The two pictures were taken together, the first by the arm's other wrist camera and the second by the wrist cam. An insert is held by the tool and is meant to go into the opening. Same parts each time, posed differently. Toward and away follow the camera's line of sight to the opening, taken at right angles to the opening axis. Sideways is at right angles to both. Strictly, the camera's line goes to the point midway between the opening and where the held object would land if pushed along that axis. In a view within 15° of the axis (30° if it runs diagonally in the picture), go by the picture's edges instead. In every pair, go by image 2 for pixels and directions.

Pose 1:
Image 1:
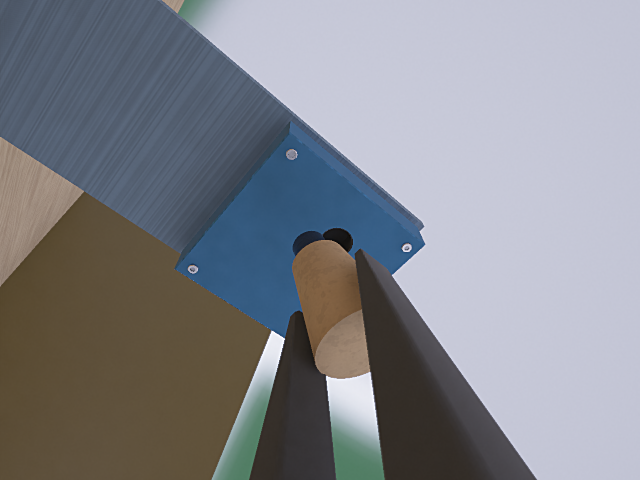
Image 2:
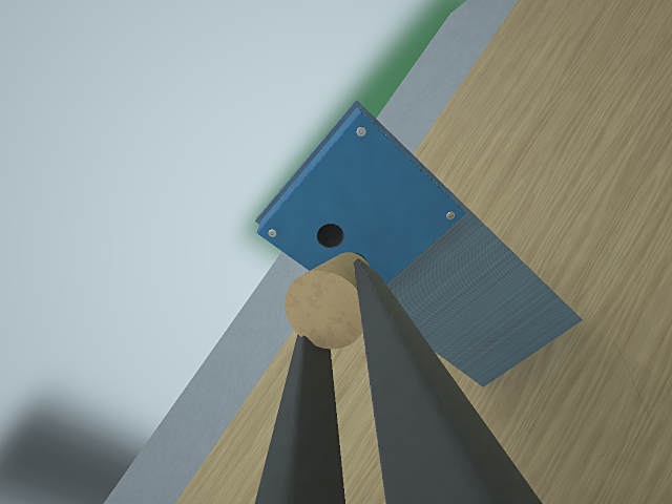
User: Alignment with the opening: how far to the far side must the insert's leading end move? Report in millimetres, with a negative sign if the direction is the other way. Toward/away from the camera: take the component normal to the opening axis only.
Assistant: -9
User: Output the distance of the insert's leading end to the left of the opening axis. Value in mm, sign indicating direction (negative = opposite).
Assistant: -10

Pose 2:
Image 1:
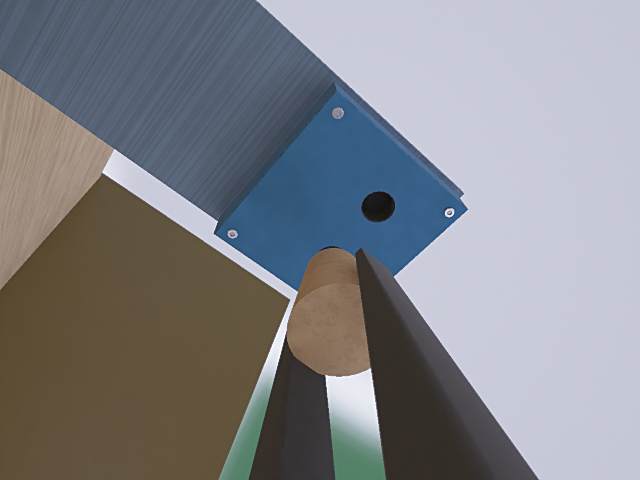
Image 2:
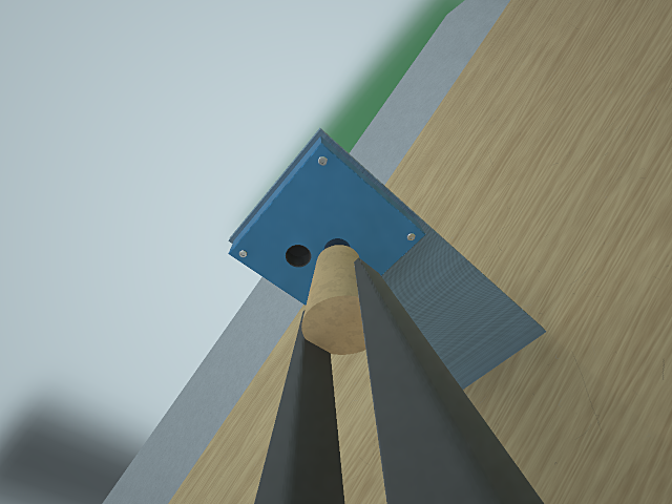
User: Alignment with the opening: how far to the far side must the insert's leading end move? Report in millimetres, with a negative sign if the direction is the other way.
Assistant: 13
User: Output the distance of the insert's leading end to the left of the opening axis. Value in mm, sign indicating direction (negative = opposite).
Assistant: -19

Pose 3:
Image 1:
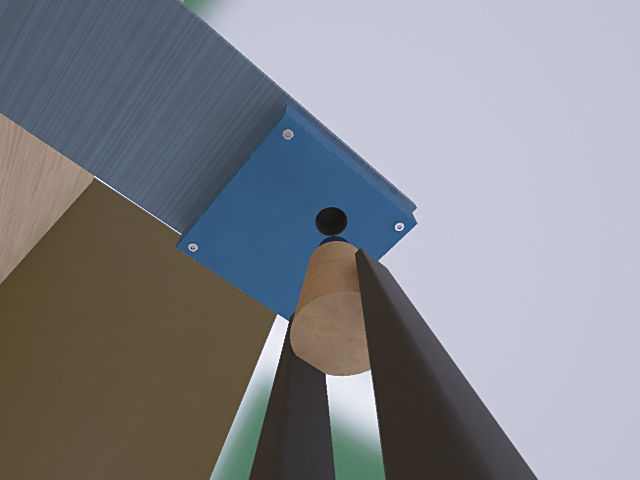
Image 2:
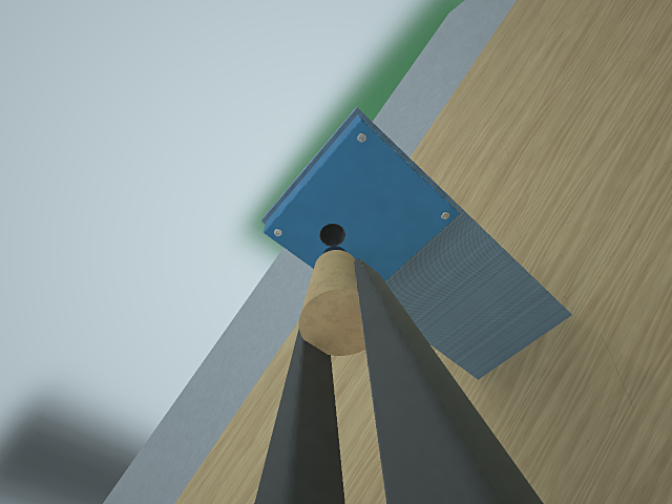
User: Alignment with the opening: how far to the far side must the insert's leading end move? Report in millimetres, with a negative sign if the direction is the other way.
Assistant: 0
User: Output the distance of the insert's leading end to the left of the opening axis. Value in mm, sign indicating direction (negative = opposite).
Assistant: 0

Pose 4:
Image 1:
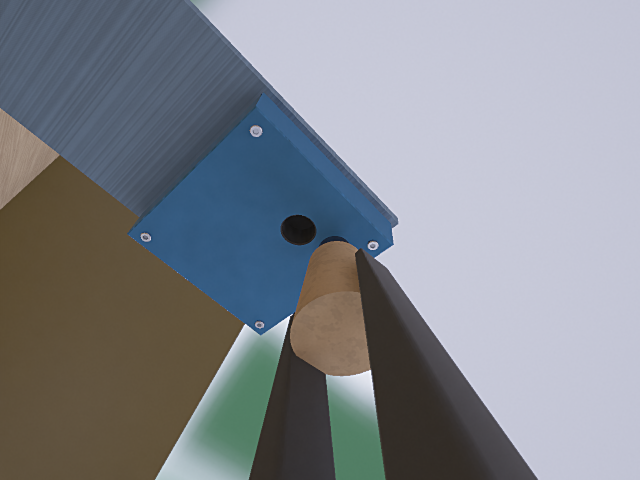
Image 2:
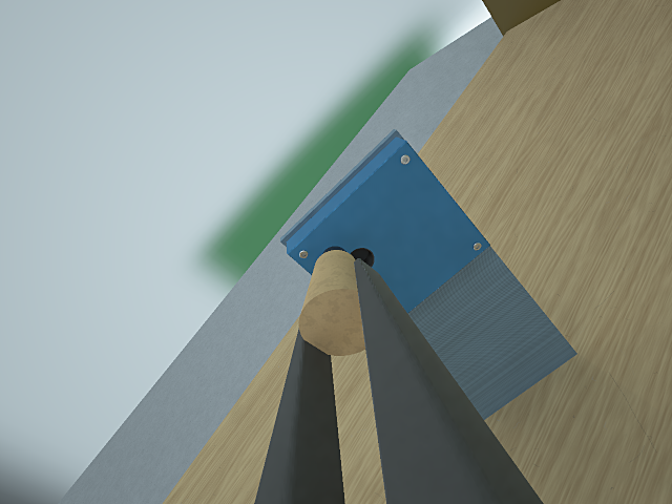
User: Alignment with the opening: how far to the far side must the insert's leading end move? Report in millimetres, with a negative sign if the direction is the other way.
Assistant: 9
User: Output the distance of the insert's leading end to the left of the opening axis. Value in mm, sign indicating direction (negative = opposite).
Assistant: 11

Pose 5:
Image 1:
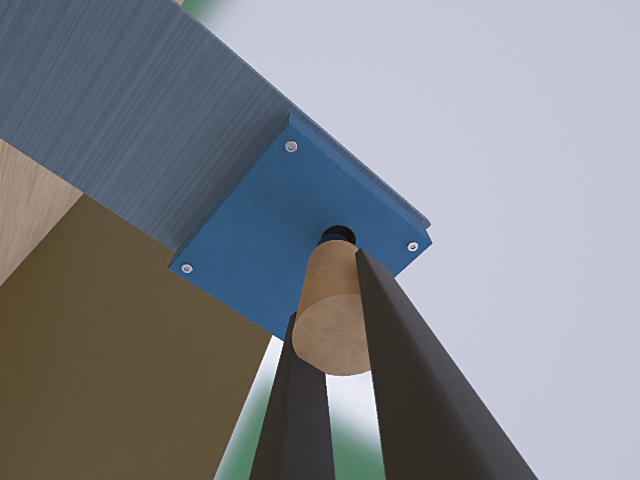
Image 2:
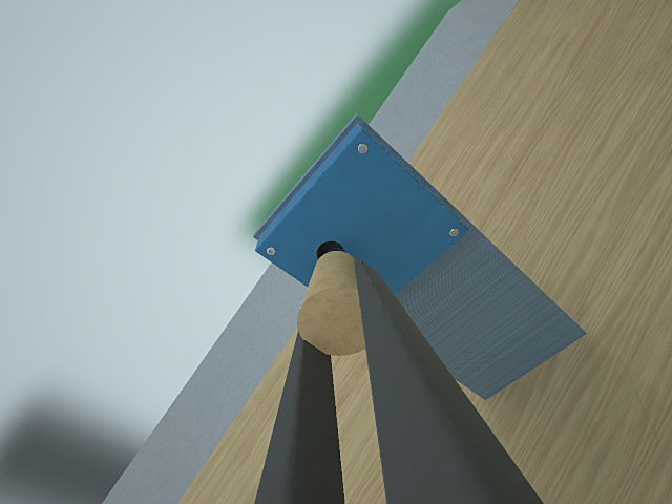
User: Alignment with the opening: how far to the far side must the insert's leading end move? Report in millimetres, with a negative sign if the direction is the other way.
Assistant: 0
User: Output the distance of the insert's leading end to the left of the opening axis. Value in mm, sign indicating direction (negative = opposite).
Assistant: -2

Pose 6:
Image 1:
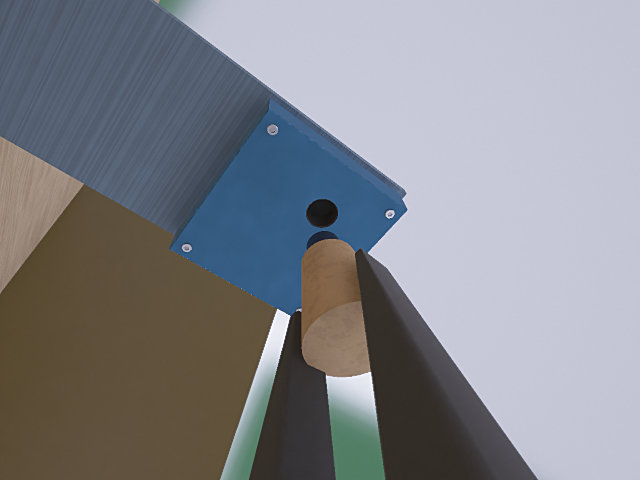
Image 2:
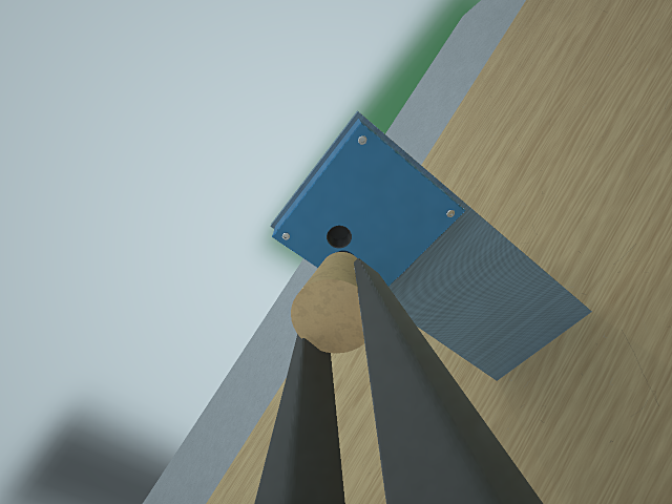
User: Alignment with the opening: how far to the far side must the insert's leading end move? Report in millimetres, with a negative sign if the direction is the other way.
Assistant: -1
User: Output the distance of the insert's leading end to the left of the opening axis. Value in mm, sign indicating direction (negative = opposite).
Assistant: -1
